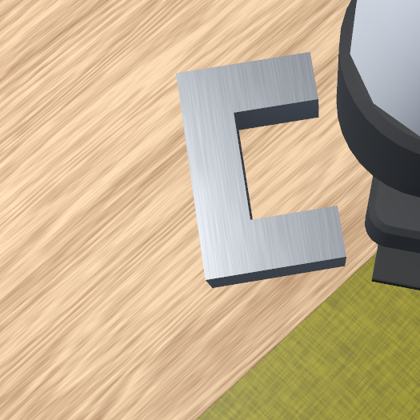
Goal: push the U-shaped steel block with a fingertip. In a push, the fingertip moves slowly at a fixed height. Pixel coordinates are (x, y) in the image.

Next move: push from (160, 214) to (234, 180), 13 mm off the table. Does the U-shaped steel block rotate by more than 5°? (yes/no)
no
